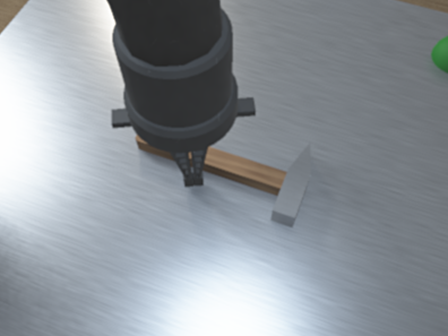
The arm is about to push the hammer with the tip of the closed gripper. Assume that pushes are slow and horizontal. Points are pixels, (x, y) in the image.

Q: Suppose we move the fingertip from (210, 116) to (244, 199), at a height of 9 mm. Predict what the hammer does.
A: It slides, and turns counterclockwise by about 45° (seen from above).
